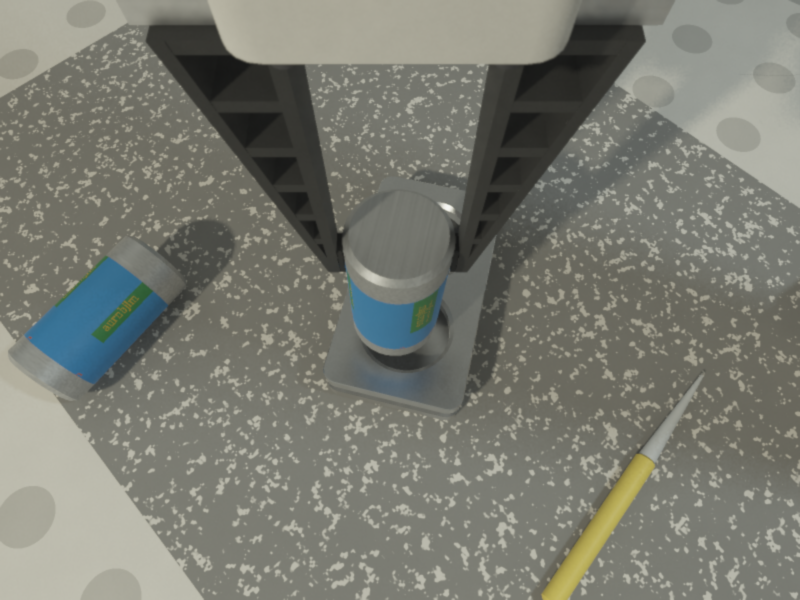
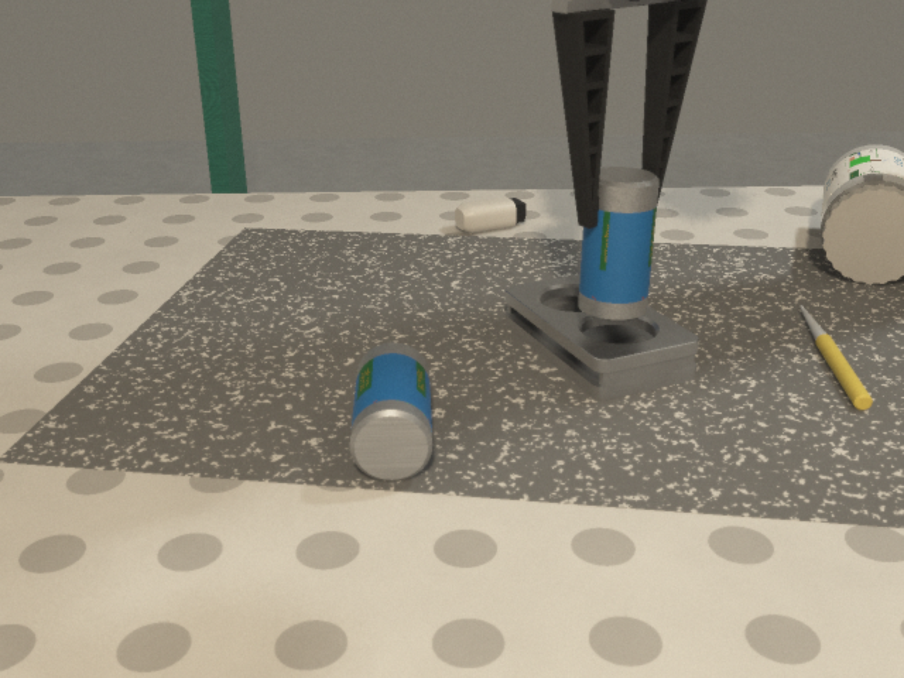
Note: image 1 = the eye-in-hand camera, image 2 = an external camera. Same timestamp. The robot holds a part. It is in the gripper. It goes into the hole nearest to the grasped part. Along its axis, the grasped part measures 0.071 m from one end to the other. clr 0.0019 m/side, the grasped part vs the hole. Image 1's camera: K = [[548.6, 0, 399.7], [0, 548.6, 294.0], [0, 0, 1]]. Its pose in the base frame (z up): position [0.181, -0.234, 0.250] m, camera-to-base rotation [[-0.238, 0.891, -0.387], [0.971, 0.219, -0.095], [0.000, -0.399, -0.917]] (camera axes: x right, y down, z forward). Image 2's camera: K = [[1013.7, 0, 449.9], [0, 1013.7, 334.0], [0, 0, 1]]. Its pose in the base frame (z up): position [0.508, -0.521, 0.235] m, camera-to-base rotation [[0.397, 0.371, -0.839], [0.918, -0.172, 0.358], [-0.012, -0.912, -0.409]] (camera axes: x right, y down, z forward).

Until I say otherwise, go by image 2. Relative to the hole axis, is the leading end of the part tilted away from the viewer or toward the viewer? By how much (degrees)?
toward, 1 degree
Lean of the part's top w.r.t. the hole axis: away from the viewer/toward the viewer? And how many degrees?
away, 1 degree
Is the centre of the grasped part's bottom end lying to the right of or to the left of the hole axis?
left
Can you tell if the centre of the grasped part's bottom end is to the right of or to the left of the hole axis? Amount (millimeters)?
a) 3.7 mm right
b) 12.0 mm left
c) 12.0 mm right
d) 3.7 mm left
d
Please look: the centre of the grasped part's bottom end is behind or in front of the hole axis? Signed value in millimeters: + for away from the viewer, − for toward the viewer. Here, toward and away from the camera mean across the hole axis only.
-3.5
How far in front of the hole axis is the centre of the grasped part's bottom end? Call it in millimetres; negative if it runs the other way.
3.5
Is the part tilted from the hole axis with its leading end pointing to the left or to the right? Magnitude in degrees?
left, 1 degree
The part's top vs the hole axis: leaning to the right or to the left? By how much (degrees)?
right, 1 degree
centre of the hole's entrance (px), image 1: (406, 326)
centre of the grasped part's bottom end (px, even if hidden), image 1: (394, 317)
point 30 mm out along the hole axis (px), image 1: (407, 300)
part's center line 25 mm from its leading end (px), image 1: (395, 294)
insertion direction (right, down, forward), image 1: [0.00, 0.40, 0.92]
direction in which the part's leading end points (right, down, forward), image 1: [-0.03, 0.40, 0.92]
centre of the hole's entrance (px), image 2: (618, 327)
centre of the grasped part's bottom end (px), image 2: (612, 310)
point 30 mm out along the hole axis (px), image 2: (621, 273)
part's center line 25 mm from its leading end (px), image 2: (615, 264)
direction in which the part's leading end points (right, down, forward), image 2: [-0.01, 0.92, 0.39]
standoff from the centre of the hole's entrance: 10.6 mm
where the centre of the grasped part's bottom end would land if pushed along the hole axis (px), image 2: (611, 329)
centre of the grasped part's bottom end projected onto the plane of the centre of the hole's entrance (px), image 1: (394, 326)
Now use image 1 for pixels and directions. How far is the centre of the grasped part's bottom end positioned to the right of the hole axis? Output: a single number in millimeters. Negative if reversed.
-5.1
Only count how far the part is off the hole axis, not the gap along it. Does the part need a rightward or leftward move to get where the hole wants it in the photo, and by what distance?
Rightward, 5.1 mm
